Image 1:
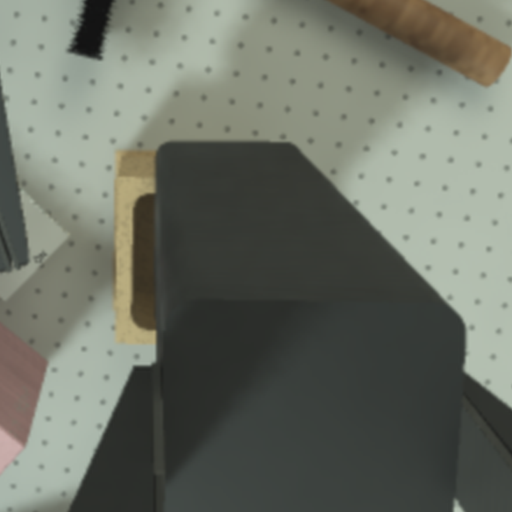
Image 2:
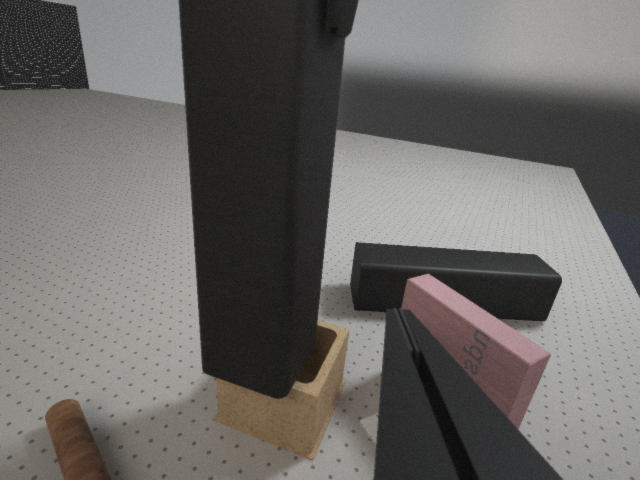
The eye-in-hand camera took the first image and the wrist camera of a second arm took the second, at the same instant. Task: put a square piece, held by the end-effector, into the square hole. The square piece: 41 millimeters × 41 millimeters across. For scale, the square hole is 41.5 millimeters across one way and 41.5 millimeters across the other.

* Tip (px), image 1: (226,212)
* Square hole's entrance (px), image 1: (202,263)
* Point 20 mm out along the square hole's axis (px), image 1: (206,283)
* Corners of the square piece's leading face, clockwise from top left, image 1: (155,140), (302,141), (296,282), (153,280)
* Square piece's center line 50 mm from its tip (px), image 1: (243,258)
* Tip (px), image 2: (261,354)
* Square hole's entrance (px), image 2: (287,343)
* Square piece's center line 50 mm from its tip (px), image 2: (264,260)
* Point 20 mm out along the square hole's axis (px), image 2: (289,311)
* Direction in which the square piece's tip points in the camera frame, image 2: [-0.08, 0.90, 0.42]
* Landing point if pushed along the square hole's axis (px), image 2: (261,361)
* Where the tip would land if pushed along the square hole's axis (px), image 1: (225,209)
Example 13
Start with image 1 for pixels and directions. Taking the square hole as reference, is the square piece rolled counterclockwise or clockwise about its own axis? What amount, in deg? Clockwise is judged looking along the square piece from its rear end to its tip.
Counterclockwise, 1°
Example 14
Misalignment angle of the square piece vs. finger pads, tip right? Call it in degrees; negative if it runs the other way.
0
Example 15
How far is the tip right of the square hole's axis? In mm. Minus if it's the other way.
6.2
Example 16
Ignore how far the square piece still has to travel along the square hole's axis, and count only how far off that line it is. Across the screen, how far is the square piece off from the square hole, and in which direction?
6.2 mm to the right
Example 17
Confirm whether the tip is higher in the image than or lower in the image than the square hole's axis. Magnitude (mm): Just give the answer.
Higher, 16.4 mm
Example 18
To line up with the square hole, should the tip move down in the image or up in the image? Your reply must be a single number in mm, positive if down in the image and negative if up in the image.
16.4
